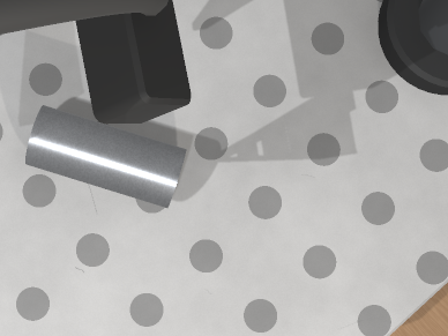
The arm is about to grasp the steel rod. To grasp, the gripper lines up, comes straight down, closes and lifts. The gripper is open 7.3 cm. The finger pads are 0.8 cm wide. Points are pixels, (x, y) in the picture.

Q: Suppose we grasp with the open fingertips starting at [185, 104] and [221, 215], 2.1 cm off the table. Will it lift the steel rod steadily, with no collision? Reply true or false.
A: false
